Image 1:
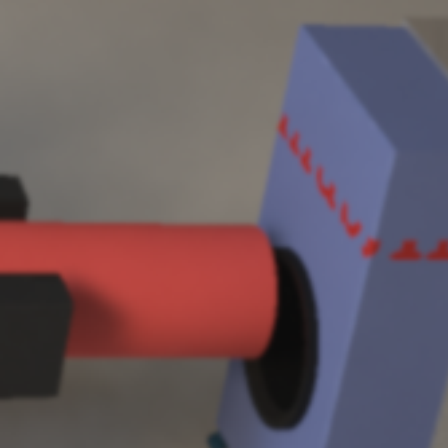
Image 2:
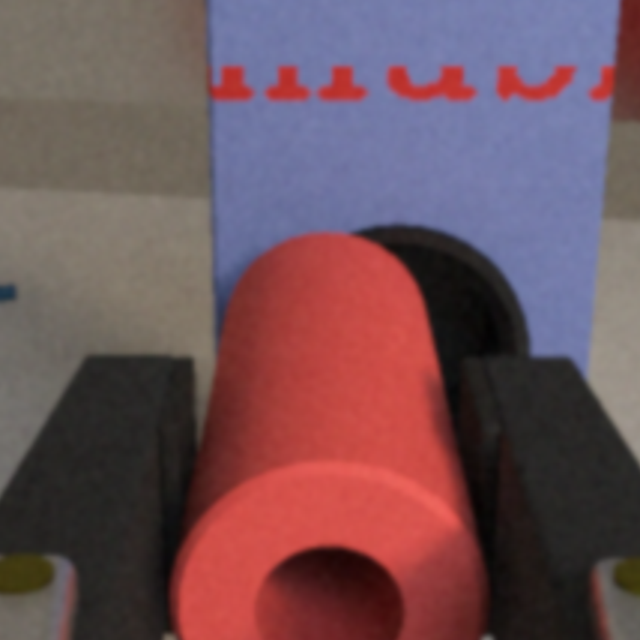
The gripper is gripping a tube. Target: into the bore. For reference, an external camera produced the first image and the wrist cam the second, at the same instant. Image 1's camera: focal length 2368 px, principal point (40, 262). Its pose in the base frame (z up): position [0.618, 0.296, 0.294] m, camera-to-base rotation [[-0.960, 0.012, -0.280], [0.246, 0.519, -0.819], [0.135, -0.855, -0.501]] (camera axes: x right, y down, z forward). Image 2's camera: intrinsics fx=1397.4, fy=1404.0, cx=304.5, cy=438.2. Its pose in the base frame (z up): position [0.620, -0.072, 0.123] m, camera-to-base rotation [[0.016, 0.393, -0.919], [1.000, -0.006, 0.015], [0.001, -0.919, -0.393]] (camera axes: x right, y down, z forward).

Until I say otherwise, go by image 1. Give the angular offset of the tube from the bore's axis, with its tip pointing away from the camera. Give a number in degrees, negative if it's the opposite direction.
0
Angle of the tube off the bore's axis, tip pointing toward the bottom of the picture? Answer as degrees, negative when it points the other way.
1
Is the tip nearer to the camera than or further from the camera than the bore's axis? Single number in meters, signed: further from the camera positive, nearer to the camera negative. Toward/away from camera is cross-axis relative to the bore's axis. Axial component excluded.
0.0052
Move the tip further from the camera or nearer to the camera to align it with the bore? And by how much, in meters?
0.0052 m nearer
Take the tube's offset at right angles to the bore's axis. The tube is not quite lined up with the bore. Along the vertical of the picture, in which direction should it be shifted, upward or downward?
Downward
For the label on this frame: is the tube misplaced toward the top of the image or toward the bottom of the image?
Top
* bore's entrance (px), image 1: (273, 338)
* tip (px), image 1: (252, 291)
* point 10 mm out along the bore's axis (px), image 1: (224, 339)
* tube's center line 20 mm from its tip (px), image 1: (153, 290)
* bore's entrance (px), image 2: (396, 361)
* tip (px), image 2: (325, 331)
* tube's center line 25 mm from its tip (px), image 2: (326, 402)
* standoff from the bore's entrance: 0.0023 m
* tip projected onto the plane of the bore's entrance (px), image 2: (325, 325)
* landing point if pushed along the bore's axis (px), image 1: (263, 291)
